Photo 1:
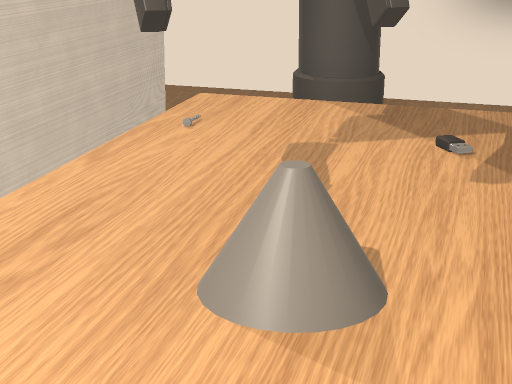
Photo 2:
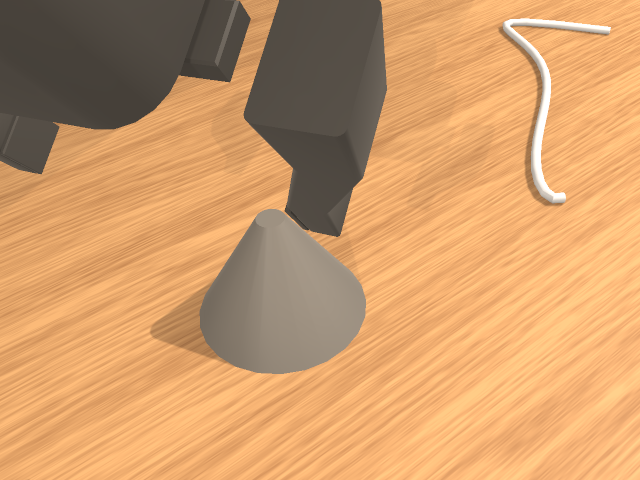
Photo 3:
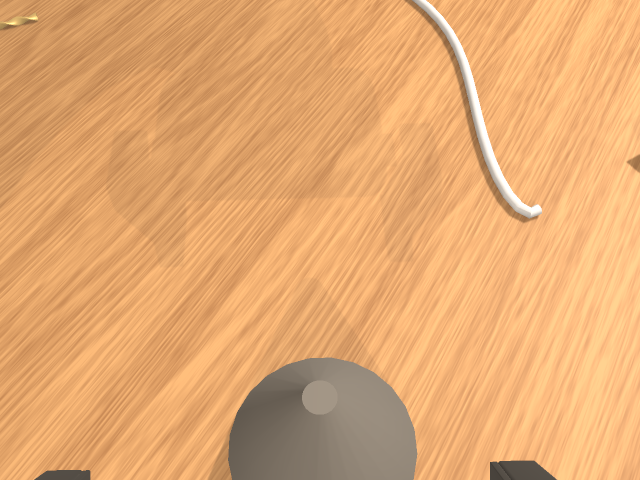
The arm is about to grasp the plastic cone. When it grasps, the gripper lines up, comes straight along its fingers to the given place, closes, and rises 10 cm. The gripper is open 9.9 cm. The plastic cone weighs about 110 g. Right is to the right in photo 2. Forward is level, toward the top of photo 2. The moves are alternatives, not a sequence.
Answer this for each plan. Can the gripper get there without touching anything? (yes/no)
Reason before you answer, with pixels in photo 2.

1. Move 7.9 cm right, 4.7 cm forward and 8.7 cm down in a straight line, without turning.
Path of the gripper's tip: (171, 174) to (394, 259)
Height above the table: 11.0 cm to 2.4 cm
After 9.4 cm, a finger hits the plastic cone at (242, 238).
Answer: no

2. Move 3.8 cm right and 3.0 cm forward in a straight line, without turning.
Path of the gripper's tip: (171, 174) to (290, 121)
Height above the table: 11.0 cm to 11.0 cm
Nothing is in the way.
Answer: yes

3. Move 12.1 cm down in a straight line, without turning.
Path of the gripper's tip: (171, 174) to (229, 392)
Height above the table: 11.0 cm to -1.1 cm
After 10.5 cm, a finger hits the table at (347, 431).
Answer: no

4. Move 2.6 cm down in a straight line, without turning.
Path of the gripper's tip: (171, 174) to (187, 234)
Height above the table: 11.0 cm to 8.4 cm
Nothing is in the way.
Answer: yes

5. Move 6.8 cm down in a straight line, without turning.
Path of the gripper's tip: (171, 174) to (208, 312)
Height above the table: 11.0 cm to 4.3 cm
Nothing is in the way.
Answer: yes
